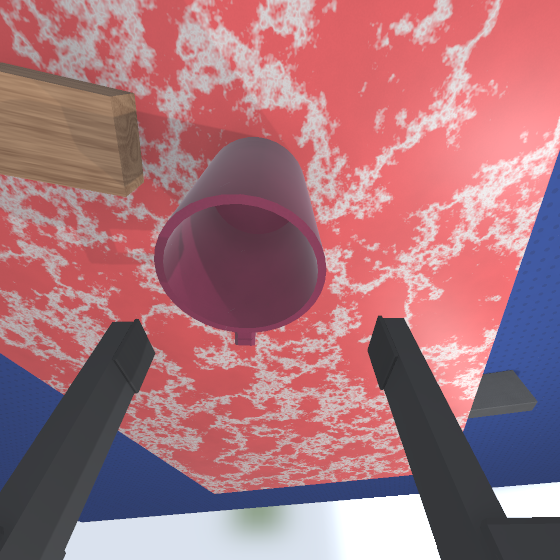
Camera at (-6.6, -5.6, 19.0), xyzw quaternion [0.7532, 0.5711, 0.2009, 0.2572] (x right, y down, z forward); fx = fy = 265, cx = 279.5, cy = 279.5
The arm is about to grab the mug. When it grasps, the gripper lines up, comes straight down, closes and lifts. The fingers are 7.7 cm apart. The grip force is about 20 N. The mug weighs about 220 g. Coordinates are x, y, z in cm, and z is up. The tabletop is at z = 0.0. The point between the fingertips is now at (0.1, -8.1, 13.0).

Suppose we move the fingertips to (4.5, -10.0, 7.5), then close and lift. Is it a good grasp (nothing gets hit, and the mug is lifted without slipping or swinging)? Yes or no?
Yes

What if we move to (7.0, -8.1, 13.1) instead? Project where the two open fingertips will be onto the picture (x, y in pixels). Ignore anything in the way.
(226, 426) and (380, 424)
